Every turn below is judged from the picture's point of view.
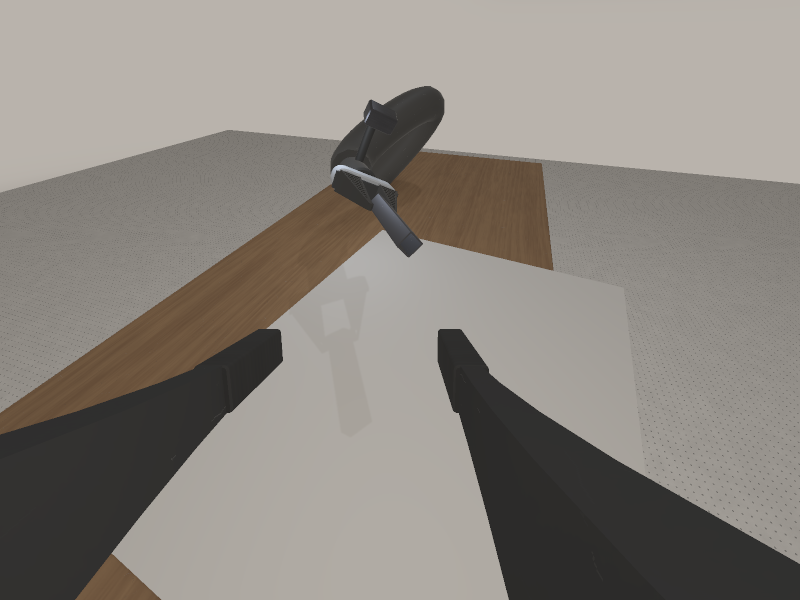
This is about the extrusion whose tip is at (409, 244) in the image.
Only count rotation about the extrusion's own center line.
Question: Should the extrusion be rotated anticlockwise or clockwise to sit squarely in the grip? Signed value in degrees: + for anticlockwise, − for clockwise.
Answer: 24.7
